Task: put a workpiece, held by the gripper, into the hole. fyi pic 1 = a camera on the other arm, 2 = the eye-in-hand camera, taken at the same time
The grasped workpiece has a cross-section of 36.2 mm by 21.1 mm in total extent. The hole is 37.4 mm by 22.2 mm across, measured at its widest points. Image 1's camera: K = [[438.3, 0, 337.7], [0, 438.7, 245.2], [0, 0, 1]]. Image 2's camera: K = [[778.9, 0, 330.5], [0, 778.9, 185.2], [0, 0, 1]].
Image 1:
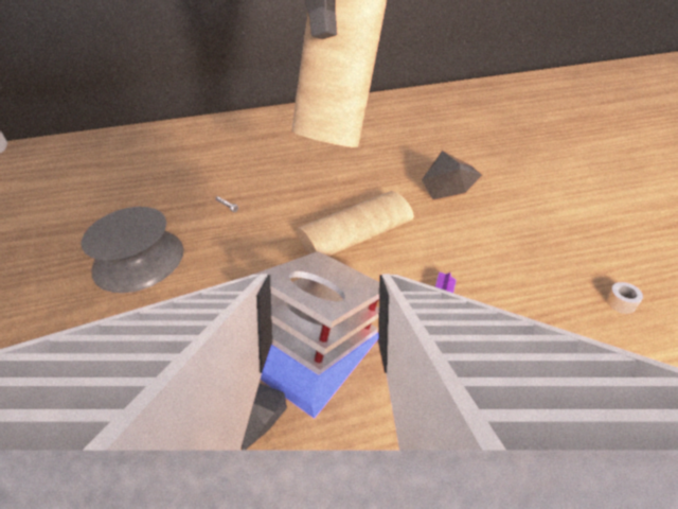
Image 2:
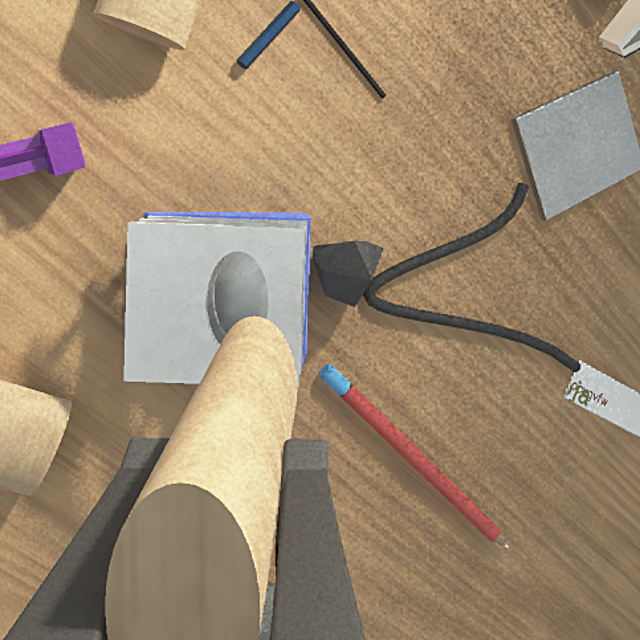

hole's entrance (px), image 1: [316, 285]
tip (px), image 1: [324, 138]
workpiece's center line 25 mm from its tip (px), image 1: [333, 83]
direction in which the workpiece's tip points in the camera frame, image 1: [-0.18, 0.92, 0.34]
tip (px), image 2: [254, 388]
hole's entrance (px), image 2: [236, 303]
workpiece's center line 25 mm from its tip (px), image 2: [241, 428]
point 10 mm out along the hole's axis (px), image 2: [233, 309]
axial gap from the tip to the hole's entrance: 82.9 mm
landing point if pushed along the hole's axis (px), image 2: [278, 319]
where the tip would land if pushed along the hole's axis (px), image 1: [293, 289]
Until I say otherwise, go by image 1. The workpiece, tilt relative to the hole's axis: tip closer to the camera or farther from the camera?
closer
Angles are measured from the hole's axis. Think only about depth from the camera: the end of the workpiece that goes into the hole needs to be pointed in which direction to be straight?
Away from the camera
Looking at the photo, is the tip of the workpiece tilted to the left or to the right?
To the right.
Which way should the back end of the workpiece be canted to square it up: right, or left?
It should be canted right.
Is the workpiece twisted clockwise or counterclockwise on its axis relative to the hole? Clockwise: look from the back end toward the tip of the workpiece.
counterclockwise
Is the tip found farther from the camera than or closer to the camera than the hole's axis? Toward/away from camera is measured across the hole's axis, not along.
closer
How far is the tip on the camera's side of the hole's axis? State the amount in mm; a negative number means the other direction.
9.7
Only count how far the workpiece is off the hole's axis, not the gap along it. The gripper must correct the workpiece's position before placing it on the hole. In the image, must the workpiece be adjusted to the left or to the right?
To the right
